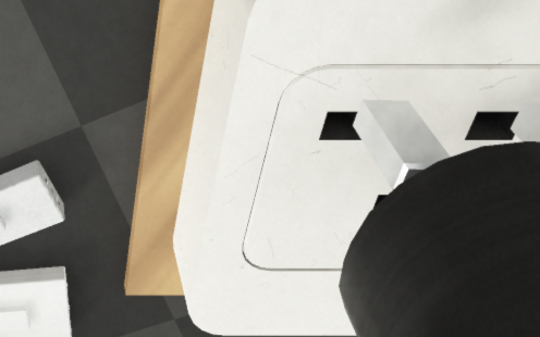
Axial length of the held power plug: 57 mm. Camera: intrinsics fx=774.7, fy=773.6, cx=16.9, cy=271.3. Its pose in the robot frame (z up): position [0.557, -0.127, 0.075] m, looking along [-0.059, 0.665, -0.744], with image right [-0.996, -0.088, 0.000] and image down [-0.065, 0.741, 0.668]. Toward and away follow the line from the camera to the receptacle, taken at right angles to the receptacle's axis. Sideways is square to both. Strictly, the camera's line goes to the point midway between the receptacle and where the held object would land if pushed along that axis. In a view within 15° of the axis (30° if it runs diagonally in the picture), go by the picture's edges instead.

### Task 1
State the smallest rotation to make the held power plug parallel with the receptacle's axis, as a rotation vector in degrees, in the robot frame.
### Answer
[0, 0, 0]

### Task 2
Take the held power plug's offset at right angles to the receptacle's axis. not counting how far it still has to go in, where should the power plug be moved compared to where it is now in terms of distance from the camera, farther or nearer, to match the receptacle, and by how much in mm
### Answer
farther, 4.4 mm

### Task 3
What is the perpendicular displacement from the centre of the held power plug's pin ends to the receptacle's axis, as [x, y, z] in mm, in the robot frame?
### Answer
[-0.3, 6.1, 0.0]

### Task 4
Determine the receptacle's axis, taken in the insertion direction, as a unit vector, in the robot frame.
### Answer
[0.00, 0.00, -1.00]

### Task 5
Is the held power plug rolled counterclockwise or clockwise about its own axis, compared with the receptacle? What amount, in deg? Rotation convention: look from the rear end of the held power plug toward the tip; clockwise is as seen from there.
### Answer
1 deg clockwise

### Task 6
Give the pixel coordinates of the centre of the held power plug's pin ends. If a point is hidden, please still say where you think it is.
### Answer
(432, 170)

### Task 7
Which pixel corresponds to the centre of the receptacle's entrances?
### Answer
(400, 178)

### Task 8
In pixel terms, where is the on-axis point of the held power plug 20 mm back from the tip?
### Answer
(495, 260)

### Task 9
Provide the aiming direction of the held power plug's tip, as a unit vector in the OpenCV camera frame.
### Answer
[0.00, -0.67, 0.74]

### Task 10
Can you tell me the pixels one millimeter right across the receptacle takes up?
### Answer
7.1

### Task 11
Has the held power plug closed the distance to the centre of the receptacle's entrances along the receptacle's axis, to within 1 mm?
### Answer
No

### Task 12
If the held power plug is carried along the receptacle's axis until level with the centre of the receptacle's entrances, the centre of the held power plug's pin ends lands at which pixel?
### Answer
(414, 145)

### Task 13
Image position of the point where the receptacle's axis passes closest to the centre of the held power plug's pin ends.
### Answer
(416, 204)
